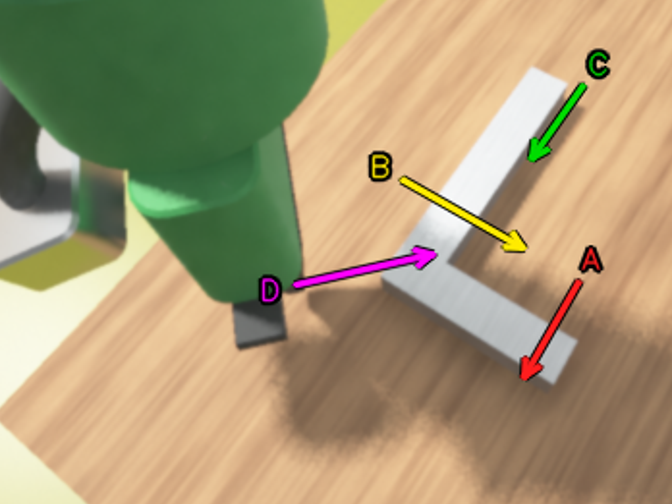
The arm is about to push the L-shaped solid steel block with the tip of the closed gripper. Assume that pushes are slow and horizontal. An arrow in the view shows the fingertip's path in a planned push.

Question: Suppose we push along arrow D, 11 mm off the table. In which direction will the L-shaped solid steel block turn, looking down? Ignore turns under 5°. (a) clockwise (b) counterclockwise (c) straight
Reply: b
